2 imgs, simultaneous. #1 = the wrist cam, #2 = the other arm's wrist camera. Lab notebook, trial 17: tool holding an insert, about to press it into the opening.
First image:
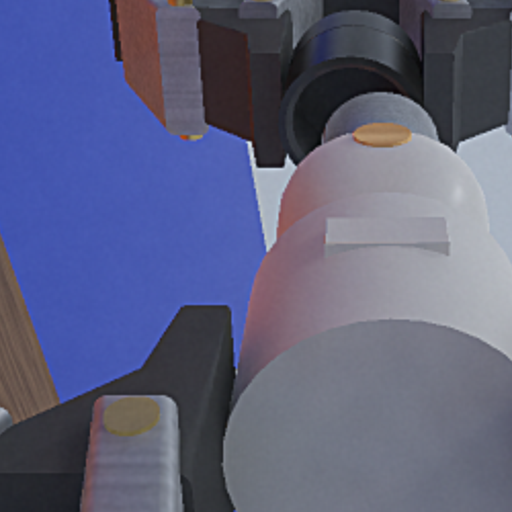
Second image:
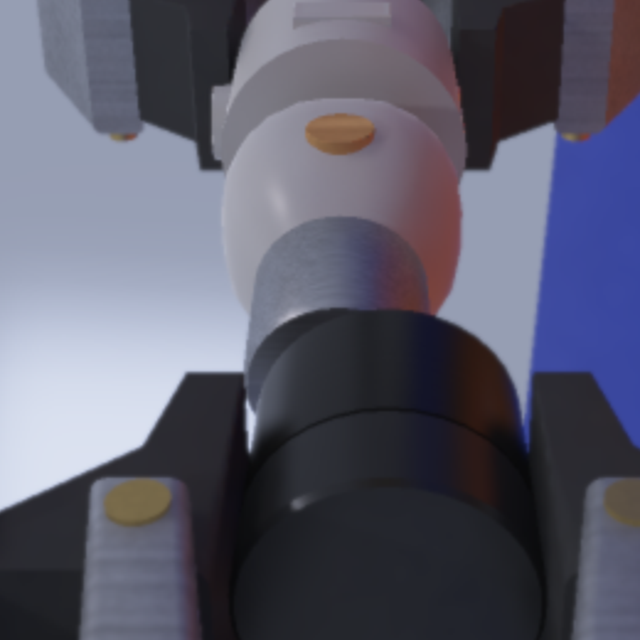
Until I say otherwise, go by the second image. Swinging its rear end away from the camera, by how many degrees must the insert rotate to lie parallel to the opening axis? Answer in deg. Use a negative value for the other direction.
+2.0
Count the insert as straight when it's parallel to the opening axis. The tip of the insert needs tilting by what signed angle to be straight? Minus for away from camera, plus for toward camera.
+2.0°
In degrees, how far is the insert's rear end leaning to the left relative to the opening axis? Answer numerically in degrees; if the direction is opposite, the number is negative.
+1.5
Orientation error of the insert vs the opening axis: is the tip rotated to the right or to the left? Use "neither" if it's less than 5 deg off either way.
neither
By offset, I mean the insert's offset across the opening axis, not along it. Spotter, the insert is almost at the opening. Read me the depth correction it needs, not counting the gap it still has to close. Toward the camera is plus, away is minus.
+1 mm
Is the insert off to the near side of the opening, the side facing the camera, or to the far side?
far
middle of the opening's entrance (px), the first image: [351, 125]
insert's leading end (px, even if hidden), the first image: [380, 145]
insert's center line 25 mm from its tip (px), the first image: [382, 215]
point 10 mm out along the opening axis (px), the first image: [349, 151]
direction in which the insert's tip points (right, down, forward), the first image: [-0.04, -0.39, 0.92]
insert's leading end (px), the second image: [339, 385]
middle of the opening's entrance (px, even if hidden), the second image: [388, 422]
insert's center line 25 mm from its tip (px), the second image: [341, 253]
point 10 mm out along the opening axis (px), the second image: [389, 362]
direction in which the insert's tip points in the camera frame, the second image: [0.02, 0.47, -0.88]
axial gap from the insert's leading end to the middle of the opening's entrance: 7 mm
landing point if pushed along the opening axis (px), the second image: [336, 426]
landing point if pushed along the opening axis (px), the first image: [380, 127]
